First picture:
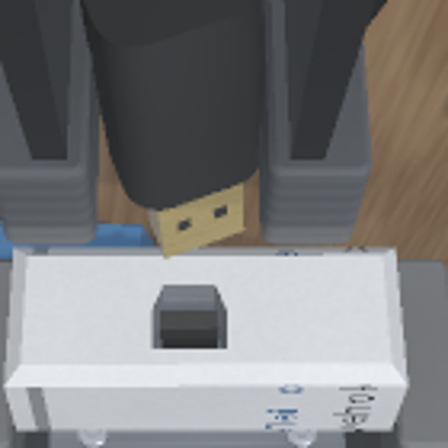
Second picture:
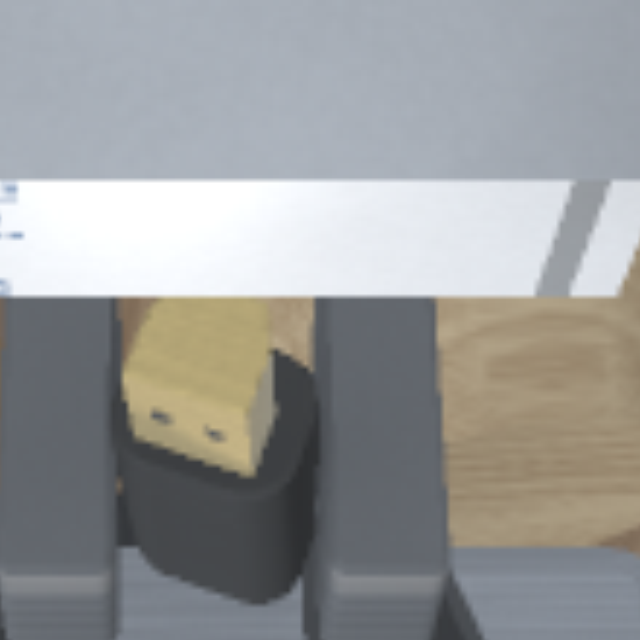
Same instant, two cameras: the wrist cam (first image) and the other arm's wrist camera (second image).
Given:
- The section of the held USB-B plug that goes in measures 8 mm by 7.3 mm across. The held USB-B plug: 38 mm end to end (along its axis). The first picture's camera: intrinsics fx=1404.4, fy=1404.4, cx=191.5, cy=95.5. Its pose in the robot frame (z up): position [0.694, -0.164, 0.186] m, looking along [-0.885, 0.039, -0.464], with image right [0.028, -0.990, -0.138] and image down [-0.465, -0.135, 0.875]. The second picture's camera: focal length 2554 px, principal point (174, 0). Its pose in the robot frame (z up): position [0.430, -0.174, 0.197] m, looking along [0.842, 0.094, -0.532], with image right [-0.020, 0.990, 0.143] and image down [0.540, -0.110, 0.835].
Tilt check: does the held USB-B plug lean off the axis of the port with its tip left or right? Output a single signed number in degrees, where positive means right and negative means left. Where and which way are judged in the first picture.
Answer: 3

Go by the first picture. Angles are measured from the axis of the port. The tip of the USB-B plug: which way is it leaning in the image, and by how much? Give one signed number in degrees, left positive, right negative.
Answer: -3°

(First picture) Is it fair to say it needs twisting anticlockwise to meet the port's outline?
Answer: No

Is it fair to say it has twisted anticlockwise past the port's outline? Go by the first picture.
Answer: Yes
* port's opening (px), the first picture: (189, 316)
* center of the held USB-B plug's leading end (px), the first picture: (191, 214)
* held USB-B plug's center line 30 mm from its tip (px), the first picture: (172, 36)
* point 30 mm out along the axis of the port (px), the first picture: (191, 185)
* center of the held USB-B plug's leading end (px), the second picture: (204, 340)
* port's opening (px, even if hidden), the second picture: (209, 174)
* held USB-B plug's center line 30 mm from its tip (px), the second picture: (223, 491)
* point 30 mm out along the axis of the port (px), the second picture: (203, 371)
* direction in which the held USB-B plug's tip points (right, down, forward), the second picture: [-0.06, -0.47, -0.88]
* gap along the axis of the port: 2.43 cm
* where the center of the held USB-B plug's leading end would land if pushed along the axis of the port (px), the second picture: (209, 175)
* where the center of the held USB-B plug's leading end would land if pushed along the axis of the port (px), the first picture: (189, 316)
